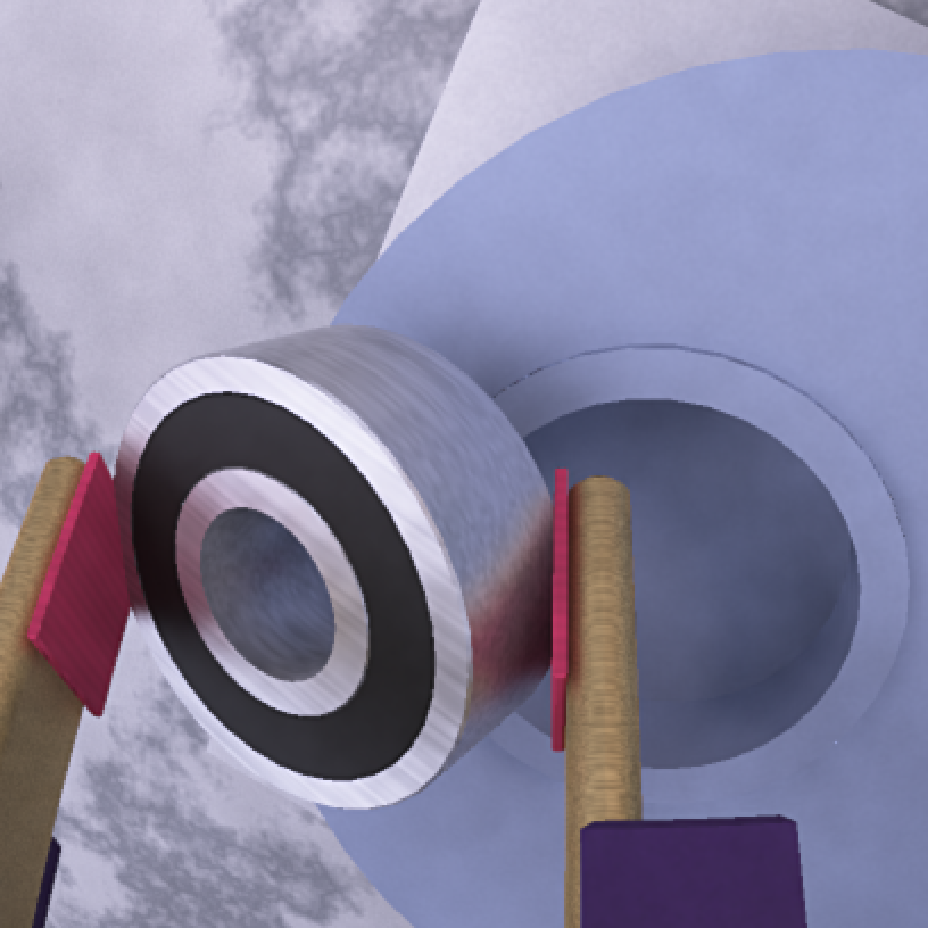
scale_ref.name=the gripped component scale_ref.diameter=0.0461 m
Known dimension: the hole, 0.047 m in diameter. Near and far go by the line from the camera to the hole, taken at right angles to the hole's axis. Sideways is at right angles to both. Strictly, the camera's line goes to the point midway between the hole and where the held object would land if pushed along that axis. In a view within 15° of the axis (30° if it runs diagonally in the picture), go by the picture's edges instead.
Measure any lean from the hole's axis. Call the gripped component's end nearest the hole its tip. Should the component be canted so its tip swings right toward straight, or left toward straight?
Left
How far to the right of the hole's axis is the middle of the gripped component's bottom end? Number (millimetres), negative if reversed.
-29.1
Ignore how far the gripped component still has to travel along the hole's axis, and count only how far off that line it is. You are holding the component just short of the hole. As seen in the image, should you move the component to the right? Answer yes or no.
Yes
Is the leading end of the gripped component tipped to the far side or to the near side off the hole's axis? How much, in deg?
near side, 9 degrees
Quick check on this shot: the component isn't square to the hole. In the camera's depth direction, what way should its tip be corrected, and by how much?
Away from the camera, 9°
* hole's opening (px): (651, 598)
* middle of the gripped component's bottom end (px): (372, 540)
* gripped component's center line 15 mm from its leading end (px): (275, 590)
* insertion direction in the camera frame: [0.20, -0.14, 0.97]
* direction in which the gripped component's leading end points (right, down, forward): [0.47, -0.13, 0.87]
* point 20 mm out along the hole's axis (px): (626, 685)
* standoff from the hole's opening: 12.4 mm
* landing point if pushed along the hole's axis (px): (412, 502)
